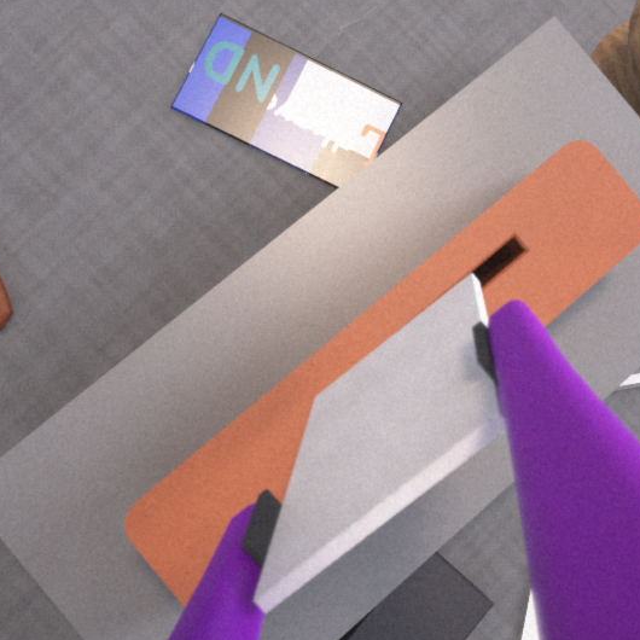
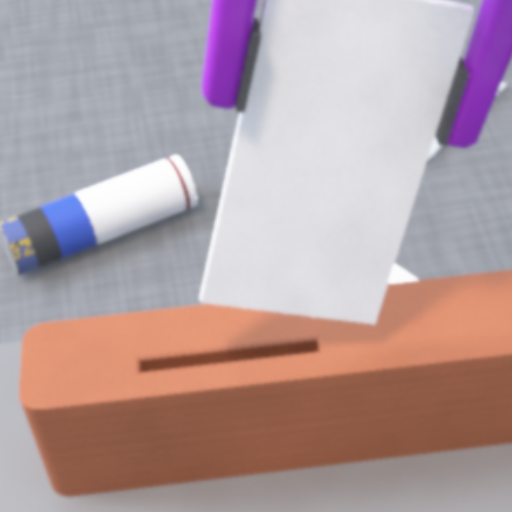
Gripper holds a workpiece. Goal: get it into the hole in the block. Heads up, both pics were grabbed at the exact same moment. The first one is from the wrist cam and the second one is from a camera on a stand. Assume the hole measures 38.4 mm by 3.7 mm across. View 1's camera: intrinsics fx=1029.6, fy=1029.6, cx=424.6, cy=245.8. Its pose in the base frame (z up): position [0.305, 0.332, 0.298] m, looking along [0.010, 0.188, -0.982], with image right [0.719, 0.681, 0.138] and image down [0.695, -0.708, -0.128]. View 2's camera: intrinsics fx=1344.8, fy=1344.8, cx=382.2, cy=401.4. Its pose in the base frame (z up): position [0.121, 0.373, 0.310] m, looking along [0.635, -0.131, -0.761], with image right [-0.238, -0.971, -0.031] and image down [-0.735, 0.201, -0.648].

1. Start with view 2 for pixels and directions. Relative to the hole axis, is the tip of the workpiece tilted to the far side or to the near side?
near side
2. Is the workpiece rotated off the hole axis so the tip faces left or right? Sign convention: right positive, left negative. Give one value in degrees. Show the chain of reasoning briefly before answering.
Tip at (288,311)
50 mm back along its center line: (347,92)
If it were straight, that would be at (265,115)
The difference has a component of 86.7 px right
At about 5.51 px/mm, that's 86.7 / 5.51 = 15.7 mm
Its tail end leans asin(15.7 / 50) = 18° that way, so its tip points left
Final answer: -18
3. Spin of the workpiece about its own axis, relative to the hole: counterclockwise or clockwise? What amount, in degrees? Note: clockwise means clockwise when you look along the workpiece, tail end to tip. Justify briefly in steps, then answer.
Across its tip, its midline runs from (200,300) to (374,322)
Matched to the hole, that would run from (200,299) to (374,322)
So it's rolled about 0°
Final answer: 0°
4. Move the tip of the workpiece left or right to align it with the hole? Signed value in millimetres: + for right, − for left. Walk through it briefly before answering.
Tip at (288,311), hole at (229,354)
Gap along the axis ≈ 12.7 mm
Pushed straight in, it lands at (293,352)
Its miss has a component of 63.9 px right
Scale that way ≈ 4.69 px/mm
Offset = 63.9 / 4.69 = 13.6 mm
Final answer: -13.6
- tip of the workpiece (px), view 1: (396,339)
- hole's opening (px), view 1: (448,304)
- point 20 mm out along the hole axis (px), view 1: (466,295)
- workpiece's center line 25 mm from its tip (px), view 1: (392,384)
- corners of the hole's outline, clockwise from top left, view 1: (367,360), (514,235), (526,250), (379,374)
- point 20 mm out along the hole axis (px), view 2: (217,287)
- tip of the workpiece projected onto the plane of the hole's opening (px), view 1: (389,342)
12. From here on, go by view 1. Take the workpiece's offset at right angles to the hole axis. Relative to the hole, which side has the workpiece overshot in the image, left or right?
Left
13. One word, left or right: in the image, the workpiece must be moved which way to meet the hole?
right
